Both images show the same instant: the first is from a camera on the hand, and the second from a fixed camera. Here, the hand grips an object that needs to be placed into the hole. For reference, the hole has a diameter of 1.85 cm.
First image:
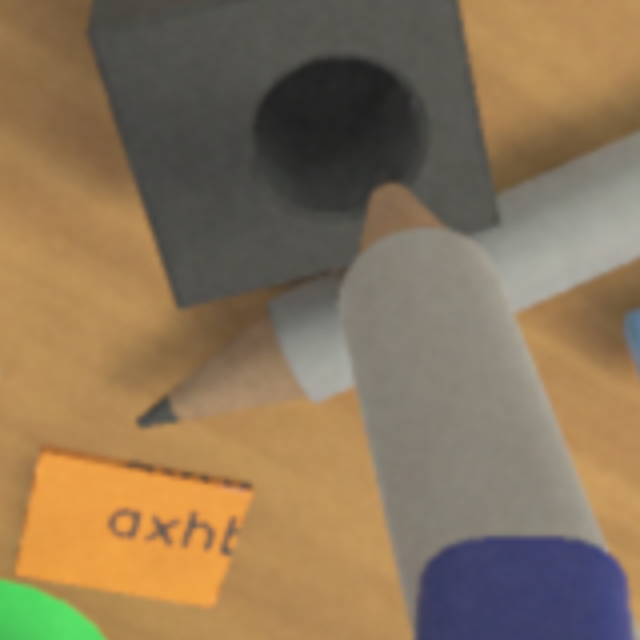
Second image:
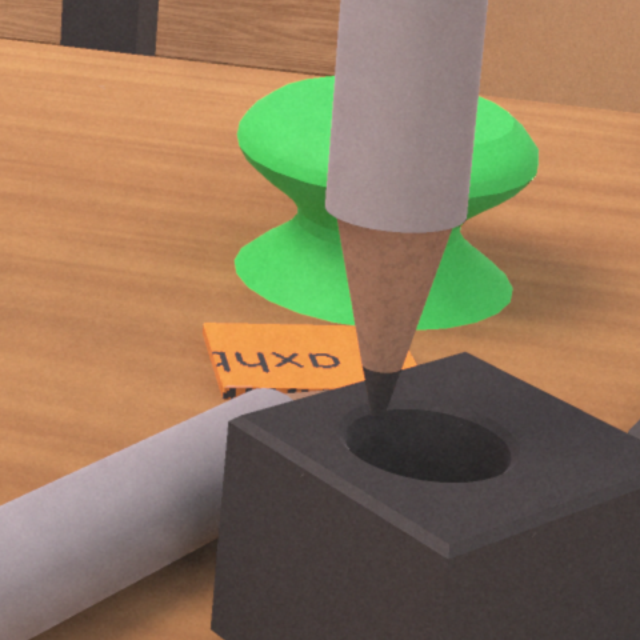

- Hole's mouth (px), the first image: (337, 140)
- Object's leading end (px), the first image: (382, 176)
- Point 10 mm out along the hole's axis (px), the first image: (348, 180)
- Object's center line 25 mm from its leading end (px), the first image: (421, 303)
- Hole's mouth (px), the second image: (428, 439)
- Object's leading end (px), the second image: (377, 414)
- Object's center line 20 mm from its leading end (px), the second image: (392, 245)
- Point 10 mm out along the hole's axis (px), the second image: (438, 357)
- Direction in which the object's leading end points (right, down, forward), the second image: [-0.03, 0.95, 0.30]
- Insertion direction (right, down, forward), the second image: [-0.05, 0.94, 0.33]
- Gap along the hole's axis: 2 mm
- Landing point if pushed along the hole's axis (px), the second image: (375, 430)
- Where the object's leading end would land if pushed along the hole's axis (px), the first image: (380, 168)
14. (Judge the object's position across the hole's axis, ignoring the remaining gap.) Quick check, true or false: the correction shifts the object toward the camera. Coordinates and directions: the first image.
True
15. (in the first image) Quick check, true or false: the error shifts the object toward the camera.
False
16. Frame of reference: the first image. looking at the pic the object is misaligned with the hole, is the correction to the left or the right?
to the left
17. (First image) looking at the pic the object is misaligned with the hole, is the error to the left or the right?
to the right
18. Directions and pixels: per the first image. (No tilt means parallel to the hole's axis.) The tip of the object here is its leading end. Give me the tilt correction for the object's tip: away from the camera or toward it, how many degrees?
Away from the camera, 2°
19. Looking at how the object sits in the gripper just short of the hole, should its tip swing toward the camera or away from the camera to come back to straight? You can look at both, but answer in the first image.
Its tip should swing 2° away from the camera.
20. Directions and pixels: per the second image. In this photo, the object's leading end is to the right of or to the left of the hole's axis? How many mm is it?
6 mm left
